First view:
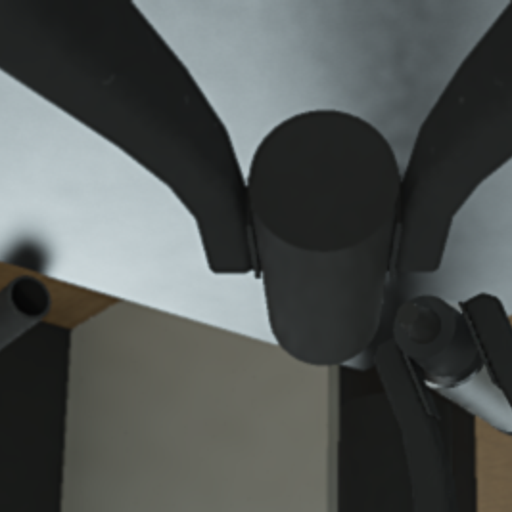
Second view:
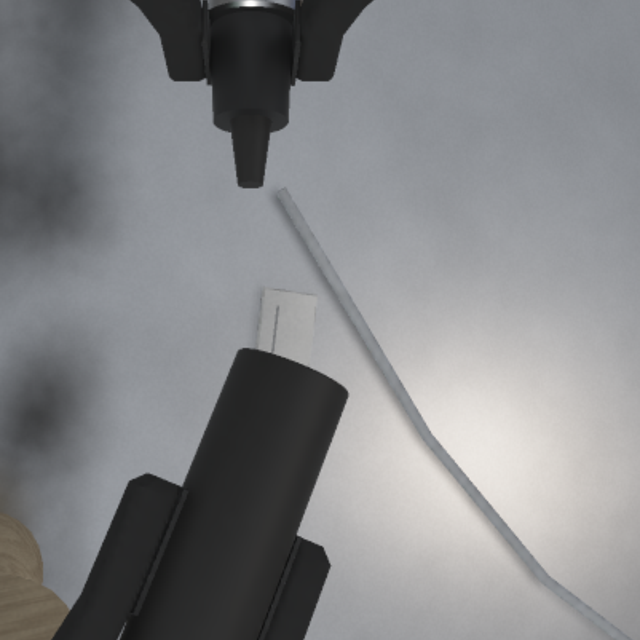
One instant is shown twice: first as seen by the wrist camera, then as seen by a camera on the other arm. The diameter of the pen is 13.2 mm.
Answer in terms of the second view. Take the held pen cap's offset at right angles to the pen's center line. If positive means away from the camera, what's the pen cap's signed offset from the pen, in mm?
-4.1 mm
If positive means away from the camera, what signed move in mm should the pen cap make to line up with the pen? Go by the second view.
+4.1 mm
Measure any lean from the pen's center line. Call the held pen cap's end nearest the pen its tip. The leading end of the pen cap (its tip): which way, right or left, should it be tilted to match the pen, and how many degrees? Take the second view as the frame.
Left, 21.4°
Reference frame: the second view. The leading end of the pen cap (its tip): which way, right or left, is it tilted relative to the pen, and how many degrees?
Right, 21.4°
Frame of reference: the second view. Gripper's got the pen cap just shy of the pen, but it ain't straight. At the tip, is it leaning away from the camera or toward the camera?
Away
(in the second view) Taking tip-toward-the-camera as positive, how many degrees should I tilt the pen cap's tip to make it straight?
4.6 degrees
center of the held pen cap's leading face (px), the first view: (324, 312)
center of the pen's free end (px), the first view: (407, 313)
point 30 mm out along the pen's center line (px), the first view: (348, 267)
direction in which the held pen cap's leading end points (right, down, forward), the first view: [0.03, 0.15, 0.99]
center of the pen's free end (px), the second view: (250, 185)
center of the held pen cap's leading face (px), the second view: (293, 371)
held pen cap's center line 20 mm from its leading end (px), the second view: (241, 503)
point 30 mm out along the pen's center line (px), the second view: (249, 379)
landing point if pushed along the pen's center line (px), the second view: (293, 177)
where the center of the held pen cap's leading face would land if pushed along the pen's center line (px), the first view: (384, 351)
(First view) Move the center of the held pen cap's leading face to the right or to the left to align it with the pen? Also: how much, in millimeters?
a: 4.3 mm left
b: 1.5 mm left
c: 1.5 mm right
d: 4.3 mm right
d
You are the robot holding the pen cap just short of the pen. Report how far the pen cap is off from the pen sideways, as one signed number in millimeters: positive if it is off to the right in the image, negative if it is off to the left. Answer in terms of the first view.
-4.3 mm
